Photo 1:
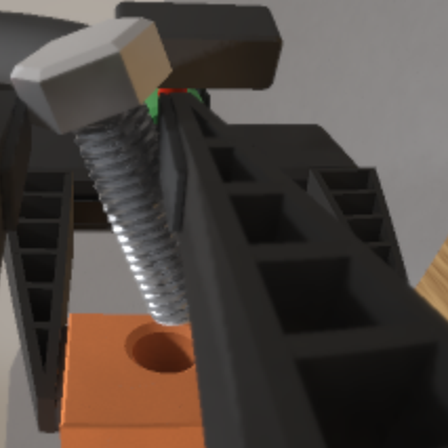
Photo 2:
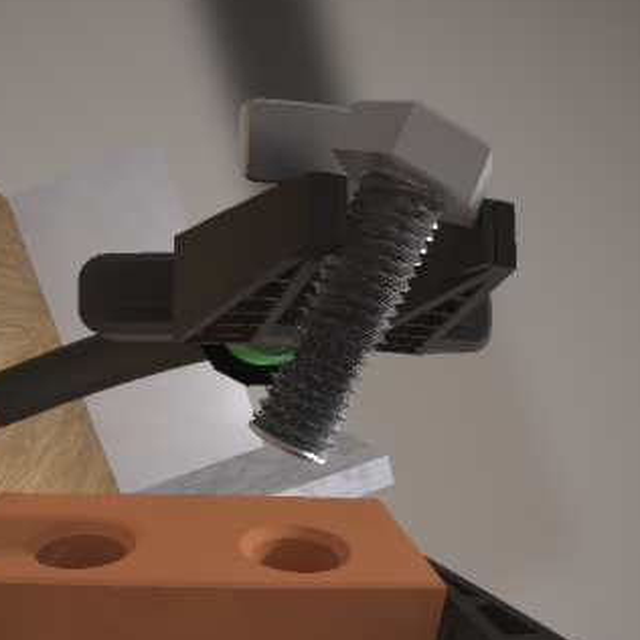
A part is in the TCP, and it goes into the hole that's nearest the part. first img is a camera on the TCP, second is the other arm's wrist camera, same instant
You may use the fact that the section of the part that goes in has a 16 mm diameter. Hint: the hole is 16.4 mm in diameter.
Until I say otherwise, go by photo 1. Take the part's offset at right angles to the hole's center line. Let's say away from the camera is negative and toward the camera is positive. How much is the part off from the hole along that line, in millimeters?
+6 mm
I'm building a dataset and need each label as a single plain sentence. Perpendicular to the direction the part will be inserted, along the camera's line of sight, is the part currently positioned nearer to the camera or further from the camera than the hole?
It is positioned nearer to the camera.
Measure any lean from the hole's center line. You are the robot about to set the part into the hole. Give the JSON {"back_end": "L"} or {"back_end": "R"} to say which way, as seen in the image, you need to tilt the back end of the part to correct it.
{"back_end": "R"}
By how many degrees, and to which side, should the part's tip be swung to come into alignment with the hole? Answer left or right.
22 degrees, left
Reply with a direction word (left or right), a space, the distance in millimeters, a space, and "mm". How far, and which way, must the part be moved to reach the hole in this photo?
left 3 mm
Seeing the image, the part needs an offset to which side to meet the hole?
The left
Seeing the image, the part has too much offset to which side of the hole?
The right
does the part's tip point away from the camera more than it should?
yes
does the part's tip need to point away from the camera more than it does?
no
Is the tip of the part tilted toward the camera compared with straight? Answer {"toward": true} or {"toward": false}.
{"toward": false}
